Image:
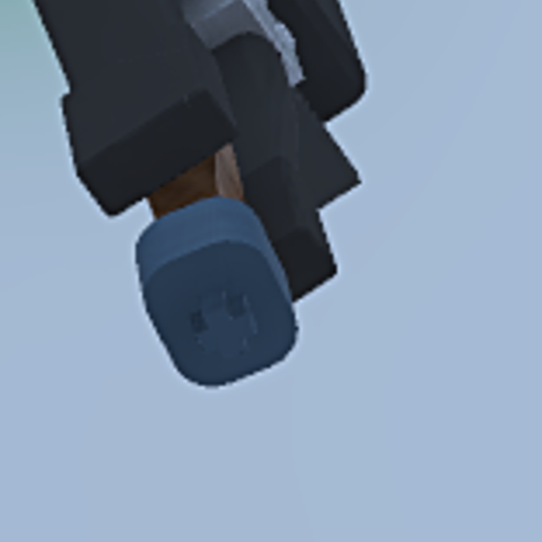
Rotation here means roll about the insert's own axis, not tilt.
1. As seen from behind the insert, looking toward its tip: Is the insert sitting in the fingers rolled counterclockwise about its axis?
yes
